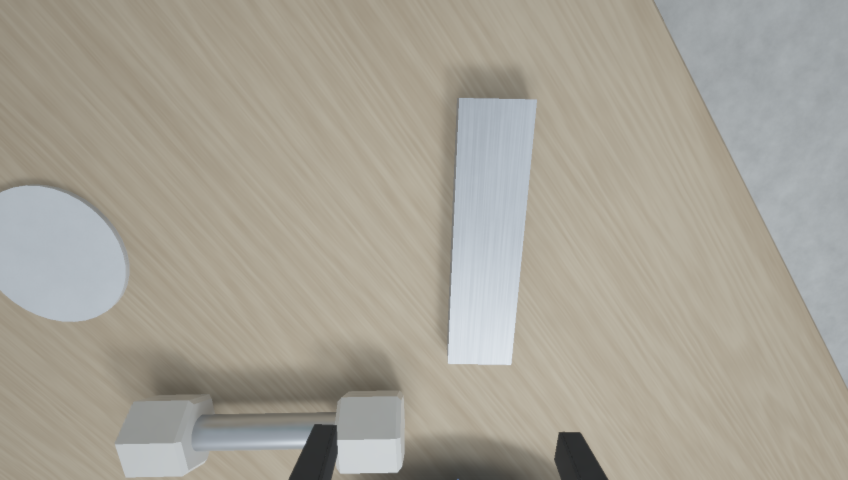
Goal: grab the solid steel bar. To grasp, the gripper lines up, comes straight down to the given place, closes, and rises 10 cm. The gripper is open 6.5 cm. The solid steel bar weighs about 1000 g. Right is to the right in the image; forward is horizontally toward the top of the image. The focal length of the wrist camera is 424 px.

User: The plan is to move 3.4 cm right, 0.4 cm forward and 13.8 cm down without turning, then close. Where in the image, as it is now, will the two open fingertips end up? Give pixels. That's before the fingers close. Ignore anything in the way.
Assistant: [439, 259] and [546, 263]

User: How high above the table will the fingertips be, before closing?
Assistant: 2.8 cm

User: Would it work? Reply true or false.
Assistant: false

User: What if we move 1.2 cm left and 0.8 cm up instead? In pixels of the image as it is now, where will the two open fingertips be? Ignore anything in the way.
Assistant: [290, 460] and [523, 467]

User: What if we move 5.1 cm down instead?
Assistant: [361, 345] and [520, 350]
